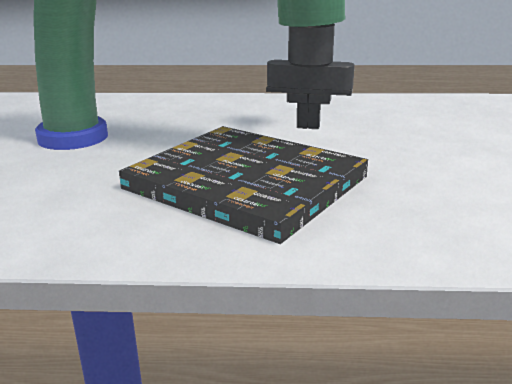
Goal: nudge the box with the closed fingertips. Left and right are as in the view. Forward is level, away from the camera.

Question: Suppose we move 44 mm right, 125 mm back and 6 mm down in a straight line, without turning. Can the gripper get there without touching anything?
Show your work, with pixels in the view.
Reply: Path of the gripper's tip: (308, 127) to (365, 176)
Height above the table: 39 mm to 33 mm
Nothing is in the way.
Answer: Yes.
